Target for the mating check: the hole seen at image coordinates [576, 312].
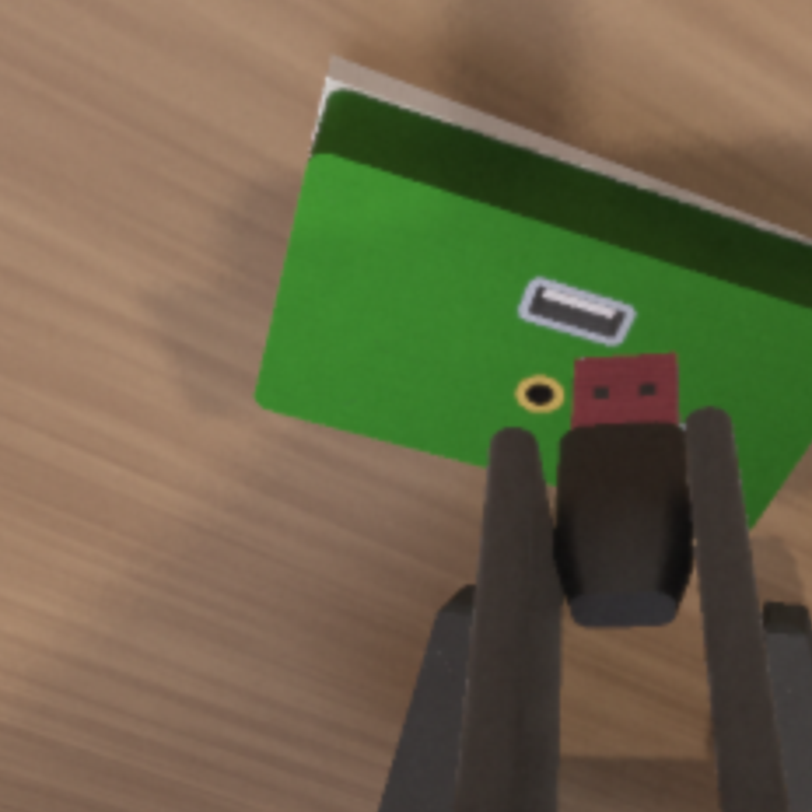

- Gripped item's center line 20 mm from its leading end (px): (624, 505)
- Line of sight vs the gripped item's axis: 48°

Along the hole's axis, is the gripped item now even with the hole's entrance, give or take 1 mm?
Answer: No
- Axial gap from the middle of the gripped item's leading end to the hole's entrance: 19.4 mm
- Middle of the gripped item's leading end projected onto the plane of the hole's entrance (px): (626, 267)

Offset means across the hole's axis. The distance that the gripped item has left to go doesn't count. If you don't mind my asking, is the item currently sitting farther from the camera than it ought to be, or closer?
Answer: closer

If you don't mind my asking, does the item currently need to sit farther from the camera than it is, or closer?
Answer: farther

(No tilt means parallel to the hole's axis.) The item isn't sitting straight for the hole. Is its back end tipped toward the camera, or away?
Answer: Away

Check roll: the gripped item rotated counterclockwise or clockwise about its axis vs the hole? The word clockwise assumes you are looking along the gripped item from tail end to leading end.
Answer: Counterclockwise

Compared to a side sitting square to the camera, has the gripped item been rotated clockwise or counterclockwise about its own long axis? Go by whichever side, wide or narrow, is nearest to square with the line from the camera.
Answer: Counterclockwise
